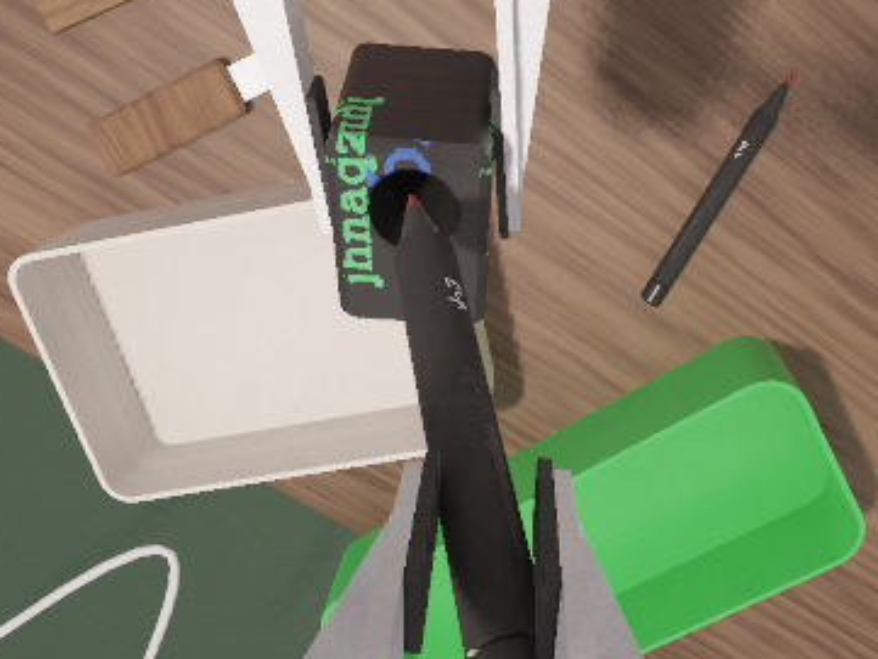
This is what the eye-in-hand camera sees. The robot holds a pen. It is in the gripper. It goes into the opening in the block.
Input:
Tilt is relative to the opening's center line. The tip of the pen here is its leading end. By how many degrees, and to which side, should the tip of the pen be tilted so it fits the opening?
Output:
12° to the right
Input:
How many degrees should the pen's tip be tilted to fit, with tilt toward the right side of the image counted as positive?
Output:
12°
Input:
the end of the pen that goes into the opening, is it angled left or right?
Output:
left
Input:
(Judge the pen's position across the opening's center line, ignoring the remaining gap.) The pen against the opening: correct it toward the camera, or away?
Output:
away
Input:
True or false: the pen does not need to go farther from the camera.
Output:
False
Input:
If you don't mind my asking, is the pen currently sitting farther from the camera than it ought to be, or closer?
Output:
closer
